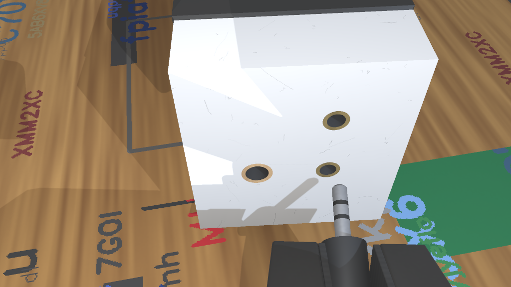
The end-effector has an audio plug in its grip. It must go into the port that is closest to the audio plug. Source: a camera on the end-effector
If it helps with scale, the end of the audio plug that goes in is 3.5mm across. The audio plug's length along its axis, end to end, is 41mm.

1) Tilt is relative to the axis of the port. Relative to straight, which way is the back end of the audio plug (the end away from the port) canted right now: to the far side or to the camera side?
Far side
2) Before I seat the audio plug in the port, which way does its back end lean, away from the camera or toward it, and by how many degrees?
Away from the camera, by 8 degrees.
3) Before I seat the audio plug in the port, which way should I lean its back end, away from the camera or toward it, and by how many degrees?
Toward the camera, by 8 degrees.
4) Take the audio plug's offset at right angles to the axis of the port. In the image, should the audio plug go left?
Yes
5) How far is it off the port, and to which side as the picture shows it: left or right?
1.9 mm to the right
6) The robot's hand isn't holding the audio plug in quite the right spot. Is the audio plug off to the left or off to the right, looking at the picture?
It's off to the right.
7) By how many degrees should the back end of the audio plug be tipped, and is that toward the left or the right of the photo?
7°, toward the right.
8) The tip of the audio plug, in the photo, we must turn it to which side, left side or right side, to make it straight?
left
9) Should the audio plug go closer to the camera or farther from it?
Farther
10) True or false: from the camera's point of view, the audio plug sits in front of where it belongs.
True
